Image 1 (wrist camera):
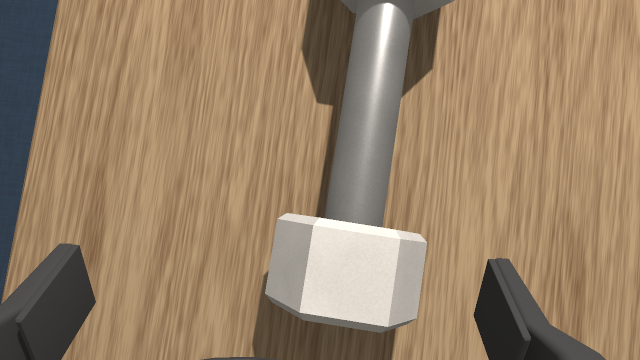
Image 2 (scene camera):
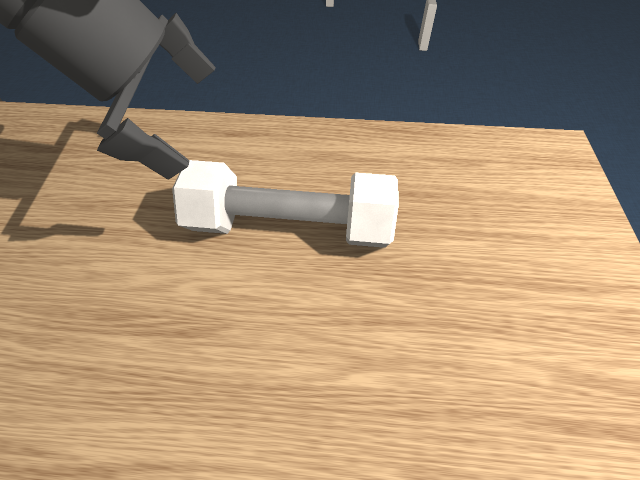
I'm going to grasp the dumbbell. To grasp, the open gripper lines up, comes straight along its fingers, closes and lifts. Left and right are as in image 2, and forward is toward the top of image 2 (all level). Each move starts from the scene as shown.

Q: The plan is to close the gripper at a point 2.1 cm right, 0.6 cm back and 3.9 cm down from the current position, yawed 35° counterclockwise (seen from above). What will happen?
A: It slips out of the fingers as they lift.

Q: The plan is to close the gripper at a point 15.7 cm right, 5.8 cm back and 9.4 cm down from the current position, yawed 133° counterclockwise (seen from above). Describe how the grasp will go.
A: A finger hits the table on the way in.

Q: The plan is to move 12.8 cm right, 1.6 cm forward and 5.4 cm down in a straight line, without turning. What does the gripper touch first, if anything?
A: The dumbbell

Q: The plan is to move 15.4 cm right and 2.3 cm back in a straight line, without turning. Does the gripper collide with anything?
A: No.
